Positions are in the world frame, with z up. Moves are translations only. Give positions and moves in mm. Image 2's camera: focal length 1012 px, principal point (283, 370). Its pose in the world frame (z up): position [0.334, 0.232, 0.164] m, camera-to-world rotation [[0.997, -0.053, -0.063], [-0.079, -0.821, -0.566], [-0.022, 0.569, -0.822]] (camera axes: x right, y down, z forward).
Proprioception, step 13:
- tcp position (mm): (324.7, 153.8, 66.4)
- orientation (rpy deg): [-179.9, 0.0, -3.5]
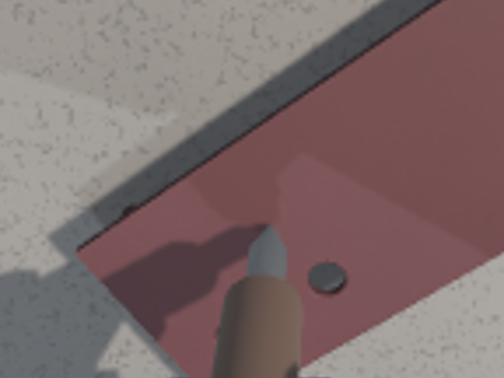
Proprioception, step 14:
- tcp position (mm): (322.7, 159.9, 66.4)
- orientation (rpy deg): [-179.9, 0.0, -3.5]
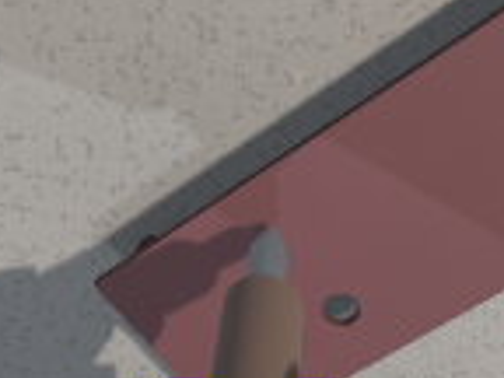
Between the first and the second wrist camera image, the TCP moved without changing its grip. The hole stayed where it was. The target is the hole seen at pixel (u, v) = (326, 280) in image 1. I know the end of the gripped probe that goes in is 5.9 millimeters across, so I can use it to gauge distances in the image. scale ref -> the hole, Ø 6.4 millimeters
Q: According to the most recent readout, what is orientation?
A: [-179.9, 0.0, -3.5]
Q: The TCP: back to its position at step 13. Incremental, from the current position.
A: (2.0, -6.1, 0.0)
